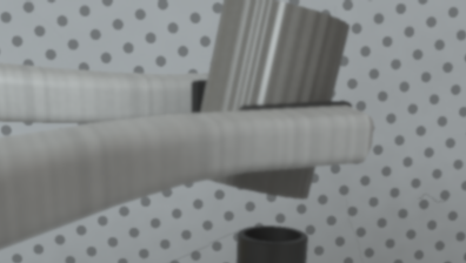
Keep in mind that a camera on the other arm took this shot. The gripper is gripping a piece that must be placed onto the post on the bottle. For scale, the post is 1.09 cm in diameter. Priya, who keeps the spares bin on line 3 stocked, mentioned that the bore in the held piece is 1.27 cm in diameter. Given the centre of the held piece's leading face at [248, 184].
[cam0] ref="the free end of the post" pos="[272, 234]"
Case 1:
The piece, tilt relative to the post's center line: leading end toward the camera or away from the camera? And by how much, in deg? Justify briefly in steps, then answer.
If it were straight, the piece would be seen about 79° from end-on
It's seen about 85° from end-on
Its back end leans 85 - 79 = 6° away from the camera, so its leading end points toward the camera
Final answer: toward, 6°
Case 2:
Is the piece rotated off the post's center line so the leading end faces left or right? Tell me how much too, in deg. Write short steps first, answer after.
Leading end at [248, 184]
20 mm back along its center line: [279, 46]
If it were straight, that would be at [253, 42]
The difference has a component of 25.5 px right
At about 7.11 px/mm, that's 25.5 / 7.11 = 3.6 mm
Its back end leans asin(3.6 / 20) = 10° that way, so its leading end points left
Final answer: left, 10°
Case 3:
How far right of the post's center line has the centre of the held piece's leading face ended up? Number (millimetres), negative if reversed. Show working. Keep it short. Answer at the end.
Leading end at [248, 184], post at [272, 234]
Gap along the axis ≈ 7.9 mm
Pushed straight on, it lands at [246, 235]
Its miss has a component of 26.4 px left
Scale that way ≈ 6.56 px/mm
Offset = 26.4 / 6.56 = 4.0 mm
Final answer: -4.0
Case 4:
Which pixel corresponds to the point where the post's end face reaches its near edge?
[272, 244]
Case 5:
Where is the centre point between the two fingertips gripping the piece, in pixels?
[314, 110]
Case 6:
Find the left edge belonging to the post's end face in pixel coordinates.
[237, 232]
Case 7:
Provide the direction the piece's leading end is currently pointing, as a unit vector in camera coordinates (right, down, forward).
[-0.21, 0.95, 0.22]
